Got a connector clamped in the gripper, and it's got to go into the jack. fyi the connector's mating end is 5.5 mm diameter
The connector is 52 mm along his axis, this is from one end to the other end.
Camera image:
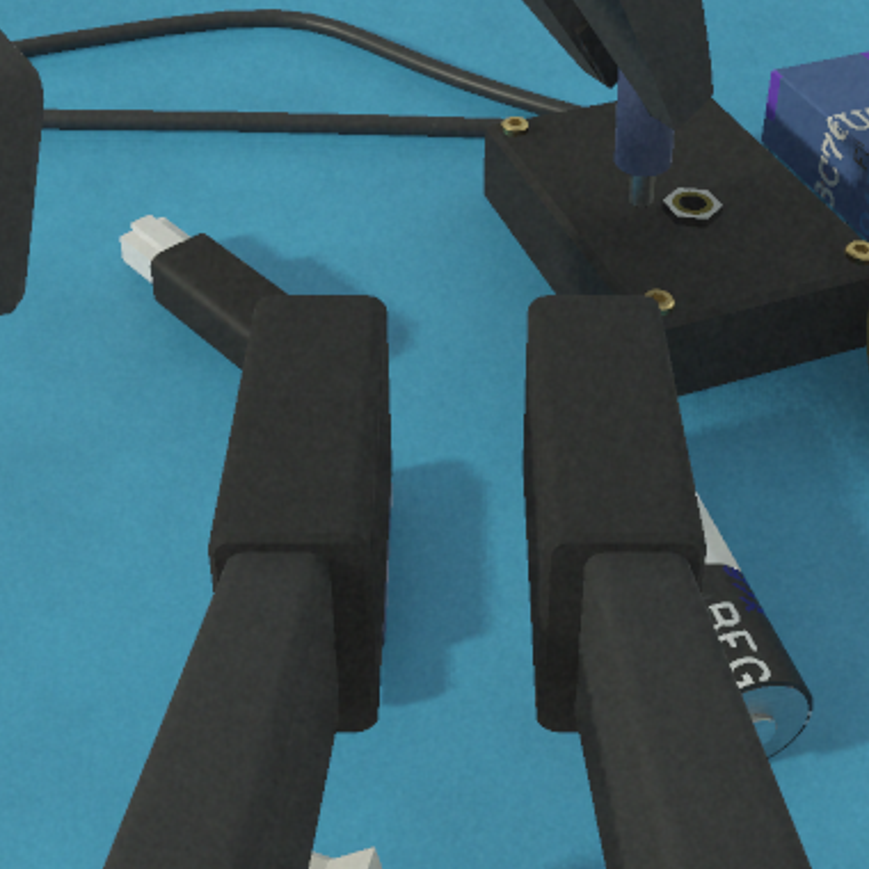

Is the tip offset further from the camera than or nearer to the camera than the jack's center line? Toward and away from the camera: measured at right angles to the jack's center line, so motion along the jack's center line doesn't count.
Nearer
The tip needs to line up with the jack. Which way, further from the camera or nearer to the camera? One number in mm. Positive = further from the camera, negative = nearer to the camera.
4
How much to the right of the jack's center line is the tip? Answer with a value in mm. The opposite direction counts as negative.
-11
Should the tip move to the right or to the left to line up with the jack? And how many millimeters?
Right, 11 mm
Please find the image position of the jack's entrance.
[692, 202]
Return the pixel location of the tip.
[640, 202]
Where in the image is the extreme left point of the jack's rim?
[678, 201]
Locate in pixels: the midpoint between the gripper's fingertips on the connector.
[648, 85]
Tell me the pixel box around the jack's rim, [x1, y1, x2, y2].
[679, 195, 706, 210]
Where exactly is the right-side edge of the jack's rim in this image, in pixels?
[706, 204]
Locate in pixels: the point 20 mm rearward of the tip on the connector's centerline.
[645, 124]
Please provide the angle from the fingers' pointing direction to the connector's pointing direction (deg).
29°
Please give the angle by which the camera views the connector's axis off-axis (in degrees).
55°
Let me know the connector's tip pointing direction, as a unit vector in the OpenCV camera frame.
[0.02, 0.82, 0.57]
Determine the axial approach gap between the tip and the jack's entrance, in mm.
1 mm
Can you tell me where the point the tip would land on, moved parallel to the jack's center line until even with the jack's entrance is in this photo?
[639, 206]
